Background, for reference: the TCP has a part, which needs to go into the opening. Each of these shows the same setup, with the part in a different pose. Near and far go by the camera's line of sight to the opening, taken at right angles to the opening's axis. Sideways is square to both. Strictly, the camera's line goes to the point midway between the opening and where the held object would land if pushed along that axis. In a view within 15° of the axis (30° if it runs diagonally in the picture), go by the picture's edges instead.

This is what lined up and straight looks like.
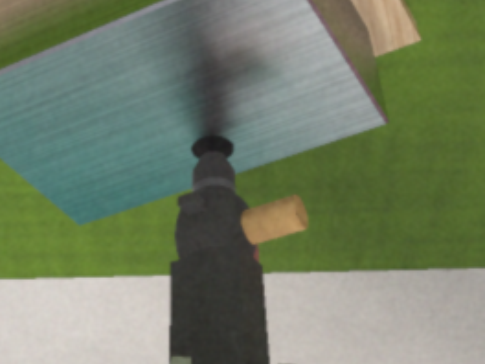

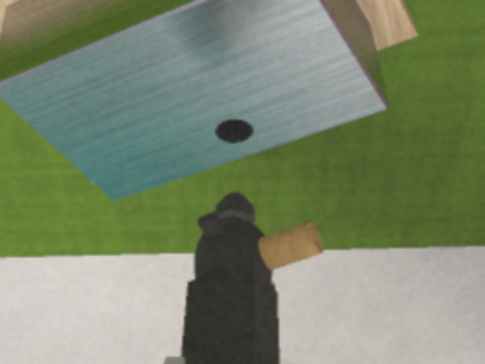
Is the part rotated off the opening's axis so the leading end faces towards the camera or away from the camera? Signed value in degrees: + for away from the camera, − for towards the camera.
14.9
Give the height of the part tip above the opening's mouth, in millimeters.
19.2

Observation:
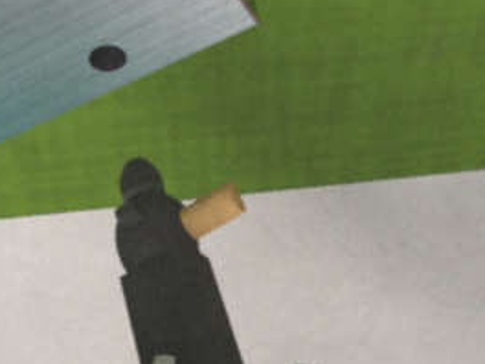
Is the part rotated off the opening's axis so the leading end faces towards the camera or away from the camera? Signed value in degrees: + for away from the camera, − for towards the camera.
0.5
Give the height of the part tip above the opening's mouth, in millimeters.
28.5

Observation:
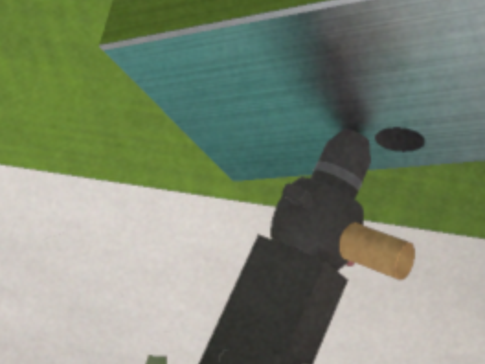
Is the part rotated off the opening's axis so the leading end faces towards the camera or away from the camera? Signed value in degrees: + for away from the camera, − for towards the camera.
-12.7
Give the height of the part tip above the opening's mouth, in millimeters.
1.0

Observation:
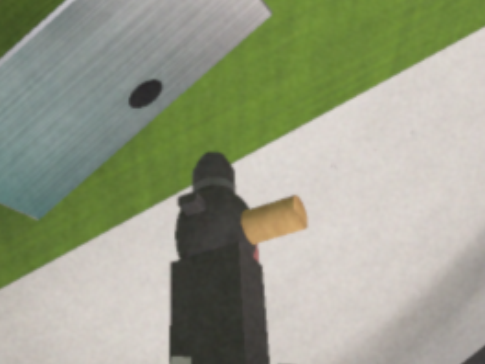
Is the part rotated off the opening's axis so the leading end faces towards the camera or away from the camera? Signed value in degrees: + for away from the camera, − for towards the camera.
14.2
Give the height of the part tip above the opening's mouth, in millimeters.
23.5

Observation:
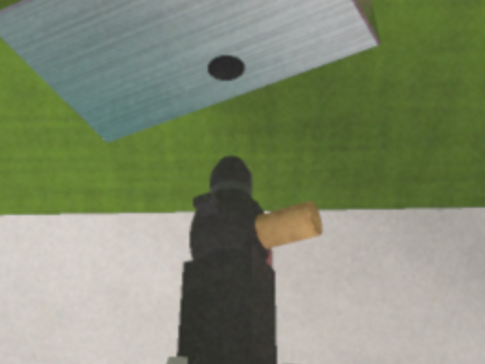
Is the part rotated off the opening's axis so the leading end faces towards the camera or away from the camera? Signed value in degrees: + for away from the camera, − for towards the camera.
1.4
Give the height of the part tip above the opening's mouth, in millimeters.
27.0

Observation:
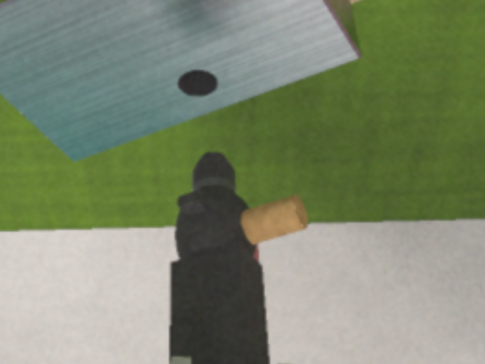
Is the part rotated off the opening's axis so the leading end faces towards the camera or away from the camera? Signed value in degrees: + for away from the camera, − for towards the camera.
0.0
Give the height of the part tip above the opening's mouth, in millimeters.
17.6
